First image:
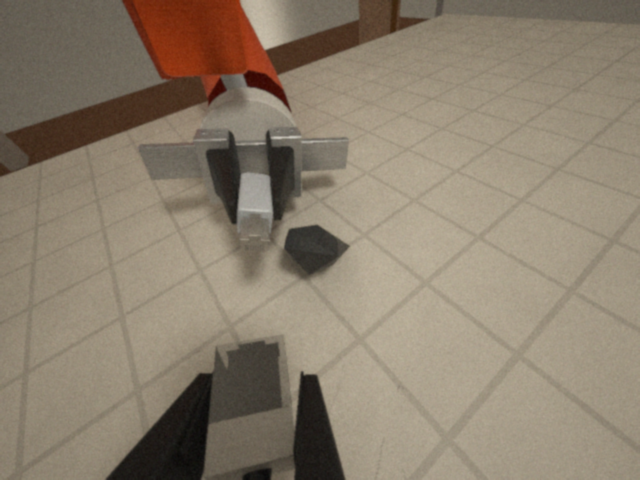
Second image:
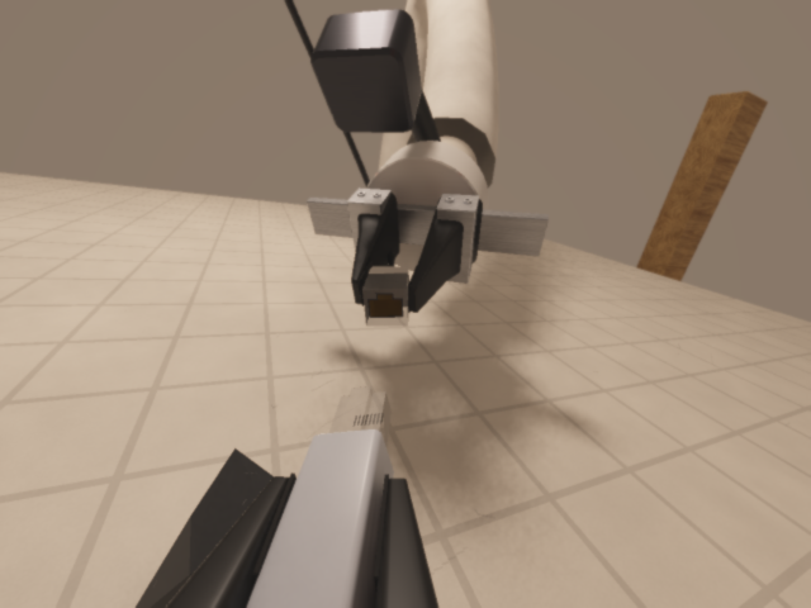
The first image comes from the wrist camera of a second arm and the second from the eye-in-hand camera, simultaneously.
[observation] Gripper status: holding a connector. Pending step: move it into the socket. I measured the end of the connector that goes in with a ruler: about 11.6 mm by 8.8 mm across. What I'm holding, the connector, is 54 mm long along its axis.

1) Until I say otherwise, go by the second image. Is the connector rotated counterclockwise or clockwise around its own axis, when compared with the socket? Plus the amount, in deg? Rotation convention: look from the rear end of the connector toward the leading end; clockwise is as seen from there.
Counterclockwise, 9 degrees
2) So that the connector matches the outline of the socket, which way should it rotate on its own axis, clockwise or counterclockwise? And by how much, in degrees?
Clockwise, 9 degrees
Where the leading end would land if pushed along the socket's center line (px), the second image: [384, 316]
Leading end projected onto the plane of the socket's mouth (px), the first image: [258, 359]
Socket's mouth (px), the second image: [385, 308]
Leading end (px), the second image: [366, 403]
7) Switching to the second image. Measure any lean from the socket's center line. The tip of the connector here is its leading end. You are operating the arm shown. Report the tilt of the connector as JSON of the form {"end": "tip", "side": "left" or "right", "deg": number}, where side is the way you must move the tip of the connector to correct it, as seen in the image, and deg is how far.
{"end": "tip", "side": "left", "deg": 2}
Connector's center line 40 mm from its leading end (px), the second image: [319, 600]
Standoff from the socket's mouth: 46.1 mm
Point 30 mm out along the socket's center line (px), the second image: [376, 355]
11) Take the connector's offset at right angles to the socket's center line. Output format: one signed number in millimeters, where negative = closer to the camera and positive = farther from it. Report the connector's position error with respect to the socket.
3.4
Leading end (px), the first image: [254, 246]
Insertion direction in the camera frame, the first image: [0.21, 0.65, -0.73]
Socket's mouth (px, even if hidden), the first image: [254, 354]
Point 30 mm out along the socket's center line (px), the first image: [252, 270]
